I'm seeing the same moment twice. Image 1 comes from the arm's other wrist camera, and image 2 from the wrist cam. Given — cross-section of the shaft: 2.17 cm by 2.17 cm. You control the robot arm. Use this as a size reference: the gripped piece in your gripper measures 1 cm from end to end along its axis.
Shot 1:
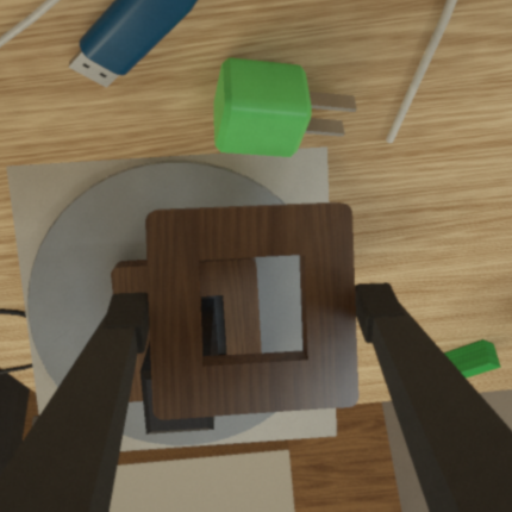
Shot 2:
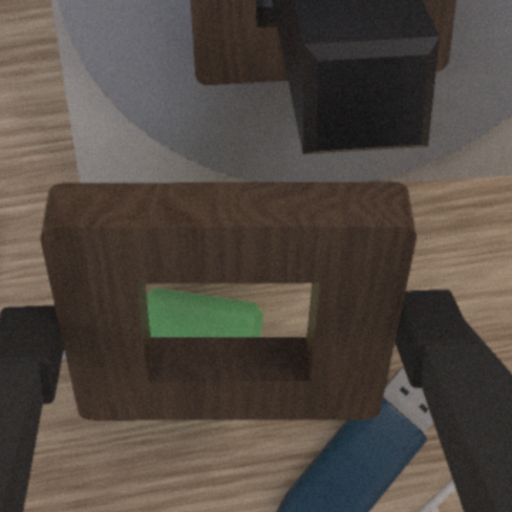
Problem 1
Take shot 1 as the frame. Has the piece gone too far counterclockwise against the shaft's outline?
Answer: No
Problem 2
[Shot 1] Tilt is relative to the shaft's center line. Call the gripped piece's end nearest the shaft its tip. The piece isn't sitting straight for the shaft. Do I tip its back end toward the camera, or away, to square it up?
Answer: Away
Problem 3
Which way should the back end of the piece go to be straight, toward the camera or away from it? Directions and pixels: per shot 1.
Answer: Away from the camera, by 10°.
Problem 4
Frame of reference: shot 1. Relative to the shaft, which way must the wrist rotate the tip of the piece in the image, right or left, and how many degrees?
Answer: Right, 2 degrees
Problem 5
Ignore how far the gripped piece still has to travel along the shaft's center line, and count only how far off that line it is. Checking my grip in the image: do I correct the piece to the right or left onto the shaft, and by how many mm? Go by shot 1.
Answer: Left, 20.4 mm
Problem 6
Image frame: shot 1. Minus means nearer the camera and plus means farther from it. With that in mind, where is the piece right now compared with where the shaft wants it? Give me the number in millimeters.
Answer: -36.9 mm
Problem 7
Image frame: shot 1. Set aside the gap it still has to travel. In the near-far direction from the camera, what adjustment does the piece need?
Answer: Move it farther from the camera.
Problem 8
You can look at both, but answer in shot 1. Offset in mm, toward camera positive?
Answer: 36.9 mm
